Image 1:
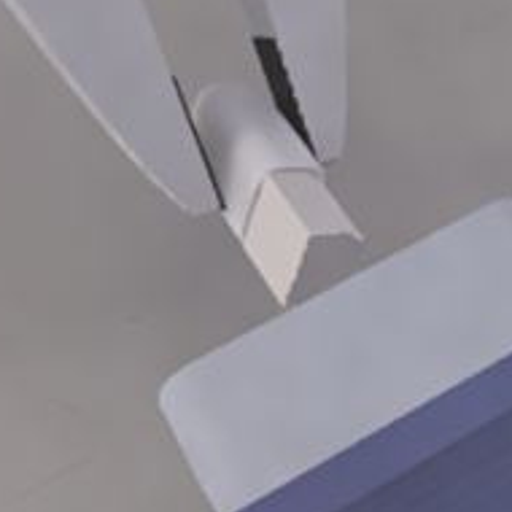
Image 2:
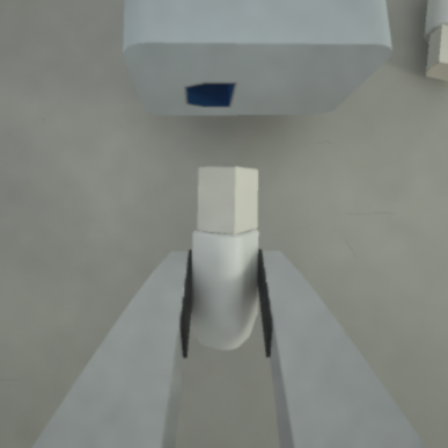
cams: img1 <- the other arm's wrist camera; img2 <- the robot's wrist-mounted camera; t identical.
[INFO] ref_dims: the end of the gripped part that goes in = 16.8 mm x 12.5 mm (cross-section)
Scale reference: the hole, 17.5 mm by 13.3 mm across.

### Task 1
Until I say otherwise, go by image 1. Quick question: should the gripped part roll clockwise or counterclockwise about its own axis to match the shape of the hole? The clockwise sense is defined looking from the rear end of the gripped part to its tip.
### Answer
clockwise
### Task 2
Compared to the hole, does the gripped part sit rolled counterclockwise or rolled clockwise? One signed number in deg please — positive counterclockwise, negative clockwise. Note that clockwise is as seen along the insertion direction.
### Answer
30
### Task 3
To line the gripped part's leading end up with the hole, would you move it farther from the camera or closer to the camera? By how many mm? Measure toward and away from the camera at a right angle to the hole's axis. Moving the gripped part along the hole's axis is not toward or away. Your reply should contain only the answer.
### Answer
0.6 mm closer
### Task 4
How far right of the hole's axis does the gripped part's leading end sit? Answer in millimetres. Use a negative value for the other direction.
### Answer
-5.1
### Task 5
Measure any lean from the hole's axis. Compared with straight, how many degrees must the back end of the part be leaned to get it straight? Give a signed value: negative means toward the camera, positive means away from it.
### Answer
-9°
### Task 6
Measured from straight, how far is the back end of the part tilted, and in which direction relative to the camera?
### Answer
9°, away from the camera
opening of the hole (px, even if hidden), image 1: (412, 340)
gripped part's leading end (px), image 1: (326, 269)
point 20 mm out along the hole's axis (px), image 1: (353, 257)
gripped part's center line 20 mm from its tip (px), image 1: (278, 200)
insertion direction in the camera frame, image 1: [0.55, 0.75, -0.37]
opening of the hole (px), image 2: (209, 95)
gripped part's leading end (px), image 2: (227, 168)
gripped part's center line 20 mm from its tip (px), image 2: (226, 237)
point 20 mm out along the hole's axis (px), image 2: (211, 162)
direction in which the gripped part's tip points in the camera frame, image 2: [0.02, -1.00, 0.05]
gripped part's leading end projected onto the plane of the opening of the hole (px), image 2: (225, 98)
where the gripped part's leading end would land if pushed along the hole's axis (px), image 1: (389, 358)
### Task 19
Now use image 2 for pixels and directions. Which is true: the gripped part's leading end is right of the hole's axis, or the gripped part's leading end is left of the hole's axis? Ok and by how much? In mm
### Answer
4.7 mm right
